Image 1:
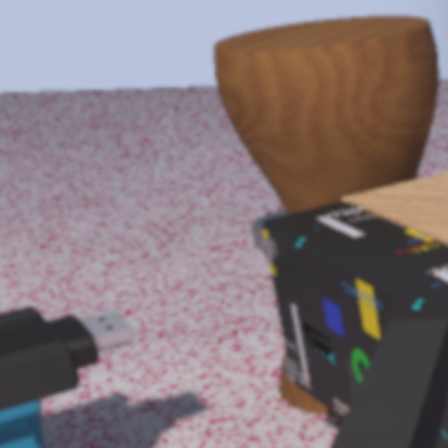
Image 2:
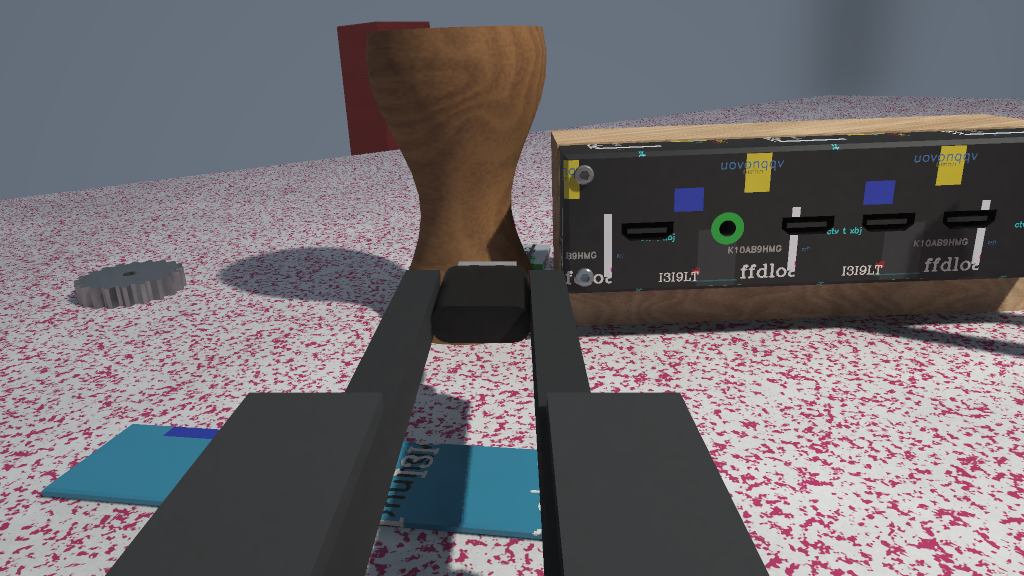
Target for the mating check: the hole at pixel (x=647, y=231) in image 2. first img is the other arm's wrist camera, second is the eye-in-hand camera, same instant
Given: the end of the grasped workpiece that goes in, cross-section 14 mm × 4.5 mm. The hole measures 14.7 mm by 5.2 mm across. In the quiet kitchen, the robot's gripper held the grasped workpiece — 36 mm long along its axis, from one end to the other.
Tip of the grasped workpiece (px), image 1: (126, 327)
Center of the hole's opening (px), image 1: (317, 340)
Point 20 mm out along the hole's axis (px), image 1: (229, 367)
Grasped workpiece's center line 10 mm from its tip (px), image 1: (82, 339)
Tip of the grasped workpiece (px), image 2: (487, 269)
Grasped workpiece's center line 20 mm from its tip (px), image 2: (484, 296)
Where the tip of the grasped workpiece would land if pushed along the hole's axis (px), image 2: (491, 239)
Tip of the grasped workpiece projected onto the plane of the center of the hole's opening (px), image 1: (244, 294)
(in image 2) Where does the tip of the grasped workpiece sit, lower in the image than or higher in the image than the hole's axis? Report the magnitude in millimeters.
2 mm lower
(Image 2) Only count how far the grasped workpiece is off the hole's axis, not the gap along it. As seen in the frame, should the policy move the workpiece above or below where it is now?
Above
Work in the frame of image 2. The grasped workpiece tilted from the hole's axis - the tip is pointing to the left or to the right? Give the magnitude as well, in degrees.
0.0°
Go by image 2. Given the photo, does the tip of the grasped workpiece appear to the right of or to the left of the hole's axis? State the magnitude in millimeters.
44 mm left
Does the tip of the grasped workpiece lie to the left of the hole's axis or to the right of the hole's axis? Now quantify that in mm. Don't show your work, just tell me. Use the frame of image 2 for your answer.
44 mm left
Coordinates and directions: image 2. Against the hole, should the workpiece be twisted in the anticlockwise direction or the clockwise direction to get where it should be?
anticlockwise
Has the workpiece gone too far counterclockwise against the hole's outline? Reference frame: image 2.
No
